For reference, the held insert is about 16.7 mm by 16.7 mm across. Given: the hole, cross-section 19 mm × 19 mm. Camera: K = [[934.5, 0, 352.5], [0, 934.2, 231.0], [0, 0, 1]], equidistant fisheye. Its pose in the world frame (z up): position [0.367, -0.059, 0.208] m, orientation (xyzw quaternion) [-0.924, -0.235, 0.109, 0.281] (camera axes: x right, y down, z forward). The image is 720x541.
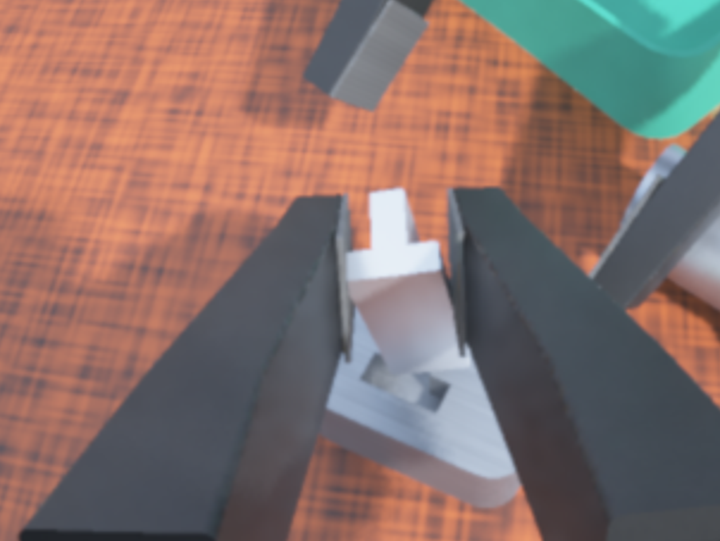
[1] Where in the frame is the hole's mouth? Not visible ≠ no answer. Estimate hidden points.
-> (416, 361)
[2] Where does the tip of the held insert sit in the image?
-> (428, 335)
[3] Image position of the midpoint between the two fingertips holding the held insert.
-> (400, 246)
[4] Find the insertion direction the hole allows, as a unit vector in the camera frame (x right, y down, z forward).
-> [0.07, 0.57, 0.82]
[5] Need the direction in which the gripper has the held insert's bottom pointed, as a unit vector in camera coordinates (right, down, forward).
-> [0.22, 0.48, 0.85]
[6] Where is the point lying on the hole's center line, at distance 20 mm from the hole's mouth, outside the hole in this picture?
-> (415, 317)
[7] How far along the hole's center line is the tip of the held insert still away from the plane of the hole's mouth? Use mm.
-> 8.8 mm
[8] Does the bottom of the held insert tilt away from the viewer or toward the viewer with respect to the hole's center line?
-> Away
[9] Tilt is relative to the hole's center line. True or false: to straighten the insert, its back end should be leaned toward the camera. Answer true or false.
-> false
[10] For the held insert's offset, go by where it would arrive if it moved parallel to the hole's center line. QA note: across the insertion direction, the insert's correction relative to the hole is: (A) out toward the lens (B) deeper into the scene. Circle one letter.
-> A
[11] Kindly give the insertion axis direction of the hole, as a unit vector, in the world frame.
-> [0.00, 0.00, -1.00]
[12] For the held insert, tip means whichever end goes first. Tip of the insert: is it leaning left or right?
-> Right.
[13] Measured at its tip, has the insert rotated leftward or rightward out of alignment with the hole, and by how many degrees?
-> Rightward, 8°
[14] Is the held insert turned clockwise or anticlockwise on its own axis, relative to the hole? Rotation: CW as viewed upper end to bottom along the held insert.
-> Anticlockwise
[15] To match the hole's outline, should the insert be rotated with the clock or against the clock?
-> with
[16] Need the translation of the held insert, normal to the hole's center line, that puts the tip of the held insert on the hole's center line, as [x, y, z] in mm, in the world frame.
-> [-1.6, -2.9, 0.0]
